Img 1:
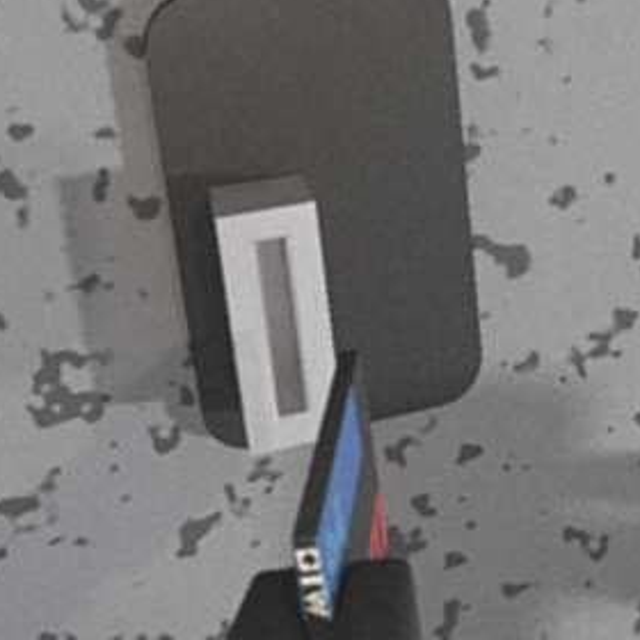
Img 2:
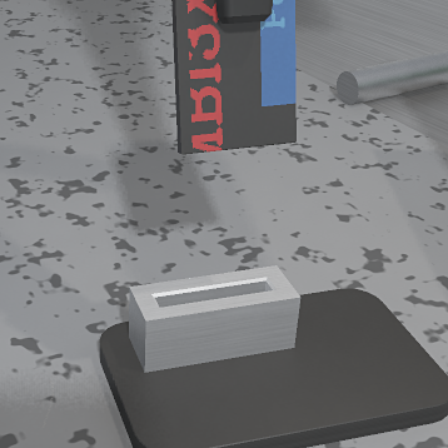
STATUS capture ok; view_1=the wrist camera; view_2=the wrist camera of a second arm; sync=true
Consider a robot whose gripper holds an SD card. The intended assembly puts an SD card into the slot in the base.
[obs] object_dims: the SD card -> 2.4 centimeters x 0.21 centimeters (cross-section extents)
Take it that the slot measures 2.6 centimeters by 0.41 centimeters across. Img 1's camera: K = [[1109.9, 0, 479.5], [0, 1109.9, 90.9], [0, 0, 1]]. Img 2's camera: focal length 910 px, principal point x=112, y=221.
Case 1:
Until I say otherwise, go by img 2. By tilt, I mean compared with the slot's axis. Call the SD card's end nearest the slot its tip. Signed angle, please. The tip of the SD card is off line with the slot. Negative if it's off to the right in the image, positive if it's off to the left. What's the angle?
-6°
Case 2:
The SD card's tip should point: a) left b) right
a
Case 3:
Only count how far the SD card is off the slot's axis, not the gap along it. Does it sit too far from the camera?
No.
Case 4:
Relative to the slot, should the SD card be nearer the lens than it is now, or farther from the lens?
Farther
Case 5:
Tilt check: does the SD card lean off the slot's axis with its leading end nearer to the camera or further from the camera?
Nearer
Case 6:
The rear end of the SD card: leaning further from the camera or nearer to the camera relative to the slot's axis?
Further
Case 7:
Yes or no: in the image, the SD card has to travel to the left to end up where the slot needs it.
Yes
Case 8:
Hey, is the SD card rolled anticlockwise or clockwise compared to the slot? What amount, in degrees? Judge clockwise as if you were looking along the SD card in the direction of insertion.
2° anticlockwise
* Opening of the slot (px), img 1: x=282, y=330
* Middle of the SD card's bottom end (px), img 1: x=365, y=453
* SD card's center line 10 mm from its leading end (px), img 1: x=355, y=508
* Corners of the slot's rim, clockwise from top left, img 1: x=254, y=244, x=285, y=238, x=308, y=413, x=279, y=419
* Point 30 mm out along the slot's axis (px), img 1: x=315, y=439
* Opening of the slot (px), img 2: x=214, y=291
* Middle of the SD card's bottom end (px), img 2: x=237, y=147
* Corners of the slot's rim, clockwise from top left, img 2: x=154, y=295, x=266, y=278, x=273, y=288, x=160, y=305
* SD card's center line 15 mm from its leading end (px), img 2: x=235, y=70
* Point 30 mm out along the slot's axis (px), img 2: x=222, y=169
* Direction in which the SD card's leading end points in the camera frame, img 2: [0.06, 0.97, 0.24]
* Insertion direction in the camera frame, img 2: [0.00, 0.86, 0.50]
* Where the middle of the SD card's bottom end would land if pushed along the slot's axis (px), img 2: x=226, y=302
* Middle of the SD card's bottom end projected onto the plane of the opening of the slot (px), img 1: x=313, y=317
